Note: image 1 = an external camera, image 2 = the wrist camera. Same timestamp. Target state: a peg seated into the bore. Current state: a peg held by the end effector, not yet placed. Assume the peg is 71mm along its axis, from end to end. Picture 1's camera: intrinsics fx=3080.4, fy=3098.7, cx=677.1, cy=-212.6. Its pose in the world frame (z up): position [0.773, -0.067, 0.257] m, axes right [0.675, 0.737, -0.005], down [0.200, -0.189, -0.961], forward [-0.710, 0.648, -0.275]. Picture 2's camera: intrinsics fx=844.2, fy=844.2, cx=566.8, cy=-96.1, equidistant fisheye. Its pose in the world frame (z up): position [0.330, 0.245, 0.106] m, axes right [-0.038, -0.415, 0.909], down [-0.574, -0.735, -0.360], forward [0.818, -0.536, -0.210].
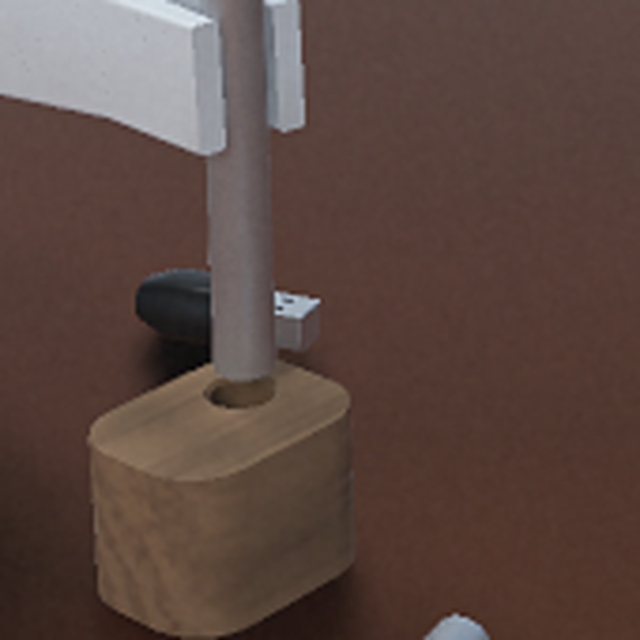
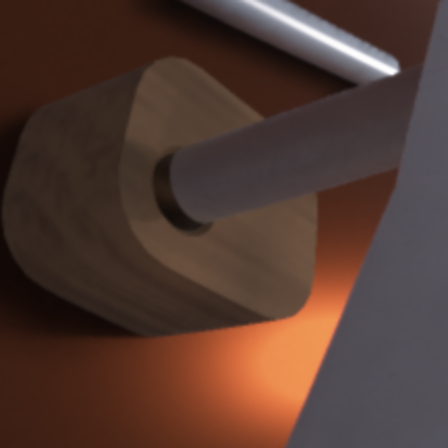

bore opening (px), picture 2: (186, 191)
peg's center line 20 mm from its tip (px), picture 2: (321, 145)
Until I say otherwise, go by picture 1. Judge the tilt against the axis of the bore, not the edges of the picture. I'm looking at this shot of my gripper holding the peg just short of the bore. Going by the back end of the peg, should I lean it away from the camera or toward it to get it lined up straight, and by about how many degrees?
Away from the camera, 2°
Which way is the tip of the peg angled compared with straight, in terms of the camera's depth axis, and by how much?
Away from the camera, 2°
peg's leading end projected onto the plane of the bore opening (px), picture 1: (246, 386)
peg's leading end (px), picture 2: (197, 184)
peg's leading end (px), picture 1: (245, 365)
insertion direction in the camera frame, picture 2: [-0.91, 0.36, 0.21]
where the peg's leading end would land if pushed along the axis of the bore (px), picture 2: (177, 189)
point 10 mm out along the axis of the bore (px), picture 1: (239, 334)
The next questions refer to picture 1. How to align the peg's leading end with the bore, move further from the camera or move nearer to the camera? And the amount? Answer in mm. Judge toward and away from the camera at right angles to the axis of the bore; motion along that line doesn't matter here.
nearer, 1.4 mm
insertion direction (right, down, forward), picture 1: [0.00, 0.96, 0.28]
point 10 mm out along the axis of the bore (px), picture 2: (240, 175)
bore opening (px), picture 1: (241, 391)
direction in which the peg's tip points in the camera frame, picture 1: [-0.01, 0.95, 0.30]
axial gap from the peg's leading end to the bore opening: 3.8 mm
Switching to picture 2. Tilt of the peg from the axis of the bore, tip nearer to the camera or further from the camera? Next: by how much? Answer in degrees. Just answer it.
nearer, 2°
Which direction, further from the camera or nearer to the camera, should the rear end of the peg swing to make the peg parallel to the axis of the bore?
nearer
